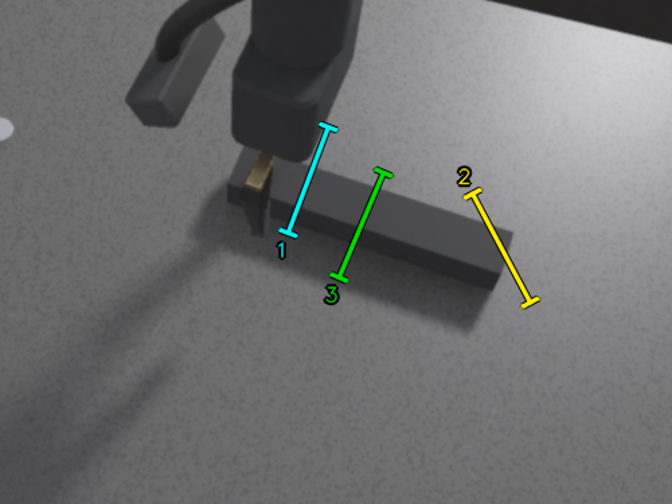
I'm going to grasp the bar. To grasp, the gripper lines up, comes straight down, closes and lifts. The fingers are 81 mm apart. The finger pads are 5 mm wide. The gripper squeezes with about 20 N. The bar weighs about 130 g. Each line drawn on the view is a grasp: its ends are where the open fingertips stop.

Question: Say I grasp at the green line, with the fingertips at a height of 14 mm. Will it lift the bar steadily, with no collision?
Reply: Yes.
